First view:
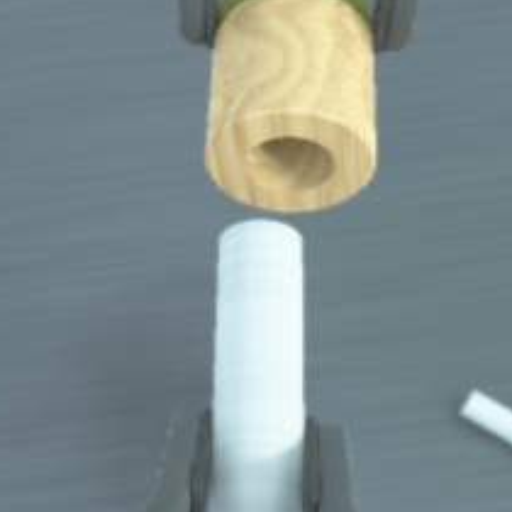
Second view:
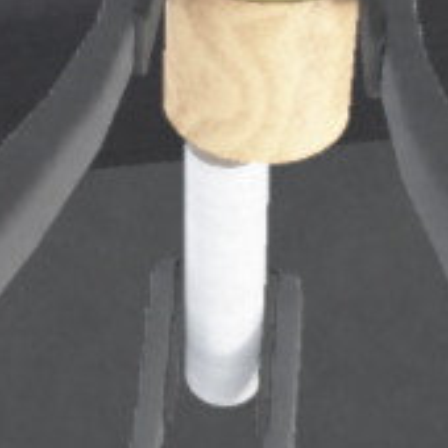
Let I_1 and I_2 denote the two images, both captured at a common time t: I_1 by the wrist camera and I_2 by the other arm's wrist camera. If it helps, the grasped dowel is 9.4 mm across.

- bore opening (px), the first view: (289, 165)
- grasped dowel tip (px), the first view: (260, 242)
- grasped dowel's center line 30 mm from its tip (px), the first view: (256, 497)
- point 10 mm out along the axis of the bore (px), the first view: (287, 237)
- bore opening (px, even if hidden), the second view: (255, 104)
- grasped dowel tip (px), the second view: (227, 139)
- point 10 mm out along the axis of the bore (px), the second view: (250, 180)
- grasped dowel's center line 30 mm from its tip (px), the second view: (223, 335)
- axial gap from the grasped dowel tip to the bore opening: 8.1 mm
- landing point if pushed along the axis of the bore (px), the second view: (230, 78)
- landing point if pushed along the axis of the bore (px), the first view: (262, 185)
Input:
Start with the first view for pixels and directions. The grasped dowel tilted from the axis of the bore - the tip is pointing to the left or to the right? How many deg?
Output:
left, 1.4°
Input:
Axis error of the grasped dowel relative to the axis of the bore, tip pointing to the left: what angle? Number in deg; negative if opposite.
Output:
+1.4
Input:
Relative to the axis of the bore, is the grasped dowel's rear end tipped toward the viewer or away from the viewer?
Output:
away
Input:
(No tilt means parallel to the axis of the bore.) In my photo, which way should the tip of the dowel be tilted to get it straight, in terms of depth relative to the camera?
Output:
Away from the camera
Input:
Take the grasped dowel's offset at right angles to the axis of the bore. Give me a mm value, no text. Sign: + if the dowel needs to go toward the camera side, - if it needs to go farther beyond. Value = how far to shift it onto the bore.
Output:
4.1
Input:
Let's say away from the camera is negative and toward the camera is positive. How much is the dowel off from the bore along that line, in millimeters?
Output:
-4.1 mm
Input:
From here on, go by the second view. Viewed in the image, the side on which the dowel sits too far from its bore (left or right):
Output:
Left
